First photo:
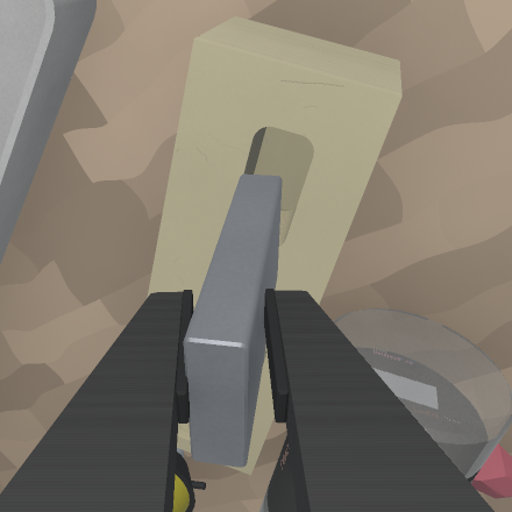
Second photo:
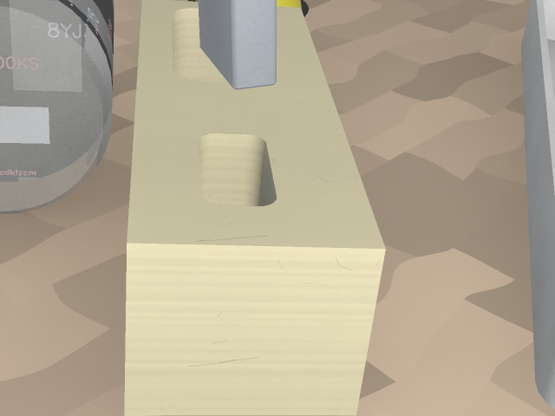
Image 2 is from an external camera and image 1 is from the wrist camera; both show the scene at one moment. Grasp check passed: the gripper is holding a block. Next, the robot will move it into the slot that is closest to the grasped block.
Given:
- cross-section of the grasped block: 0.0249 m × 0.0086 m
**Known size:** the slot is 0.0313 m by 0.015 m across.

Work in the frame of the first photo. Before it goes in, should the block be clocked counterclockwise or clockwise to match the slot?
clockwise
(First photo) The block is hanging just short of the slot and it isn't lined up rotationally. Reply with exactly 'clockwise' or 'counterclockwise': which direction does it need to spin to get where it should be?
clockwise
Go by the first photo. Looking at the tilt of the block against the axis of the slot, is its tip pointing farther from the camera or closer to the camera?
closer
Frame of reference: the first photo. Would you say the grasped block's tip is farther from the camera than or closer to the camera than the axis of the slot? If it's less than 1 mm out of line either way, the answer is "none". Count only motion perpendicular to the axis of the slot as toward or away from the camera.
closer
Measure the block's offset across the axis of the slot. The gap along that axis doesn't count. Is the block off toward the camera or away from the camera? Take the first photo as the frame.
toward the camera
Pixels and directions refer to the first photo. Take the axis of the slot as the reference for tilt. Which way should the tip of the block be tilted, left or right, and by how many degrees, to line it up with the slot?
Right, 5 degrees
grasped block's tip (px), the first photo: [259, 228]
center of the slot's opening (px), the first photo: [270, 190]
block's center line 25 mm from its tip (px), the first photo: [243, 295]
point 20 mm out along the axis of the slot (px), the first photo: [254, 224]
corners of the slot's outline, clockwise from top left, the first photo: [257, 122], [318, 140], [281, 252], [227, 235]
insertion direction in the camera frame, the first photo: [0.28, -0.51, 0.82]
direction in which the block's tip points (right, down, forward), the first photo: [0.20, -0.57, 0.80]
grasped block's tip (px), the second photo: [236, 65]
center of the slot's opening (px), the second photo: [235, 167]
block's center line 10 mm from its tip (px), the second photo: [235, 16]
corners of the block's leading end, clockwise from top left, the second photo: [198, 47], [239, 43], [278, 85], [233, 90]
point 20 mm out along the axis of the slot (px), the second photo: [242, 79]
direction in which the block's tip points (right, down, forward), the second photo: [0.00, 0.88, 0.48]
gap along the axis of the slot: 0.0234 m
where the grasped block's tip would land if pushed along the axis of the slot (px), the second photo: [228, 170]
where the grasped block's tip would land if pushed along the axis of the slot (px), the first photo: [277, 187]
